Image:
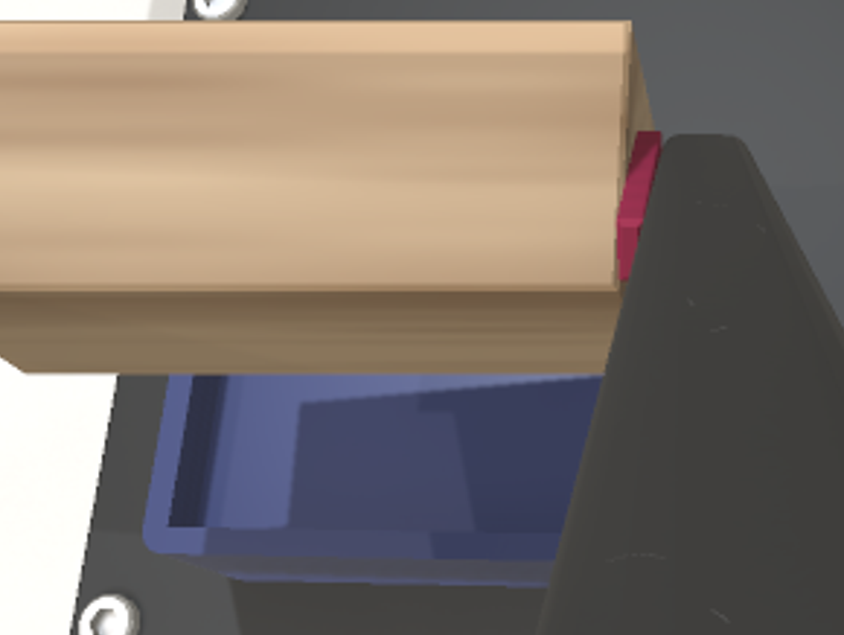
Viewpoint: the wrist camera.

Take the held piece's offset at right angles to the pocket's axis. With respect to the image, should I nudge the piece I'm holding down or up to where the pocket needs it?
down
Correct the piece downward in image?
Yes
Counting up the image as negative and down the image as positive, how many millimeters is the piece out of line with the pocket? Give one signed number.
-5 mm
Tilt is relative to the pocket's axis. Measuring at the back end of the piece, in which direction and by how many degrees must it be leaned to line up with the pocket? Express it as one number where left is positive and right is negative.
+8.3°
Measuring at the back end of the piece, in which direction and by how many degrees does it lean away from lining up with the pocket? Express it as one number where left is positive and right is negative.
-8.3°
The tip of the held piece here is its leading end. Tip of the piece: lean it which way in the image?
Right
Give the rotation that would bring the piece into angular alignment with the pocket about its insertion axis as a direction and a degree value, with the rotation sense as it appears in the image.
clockwise 2.4 deg
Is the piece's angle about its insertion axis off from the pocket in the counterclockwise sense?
Yes.
